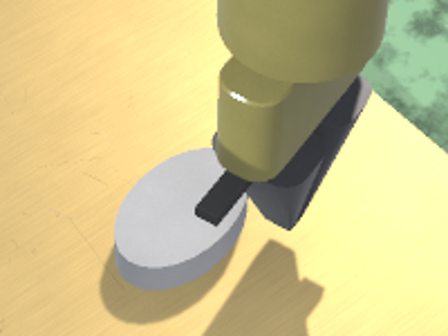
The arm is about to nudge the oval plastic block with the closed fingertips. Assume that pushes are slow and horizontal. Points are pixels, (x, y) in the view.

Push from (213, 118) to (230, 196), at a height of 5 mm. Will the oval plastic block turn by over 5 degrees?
Yes.
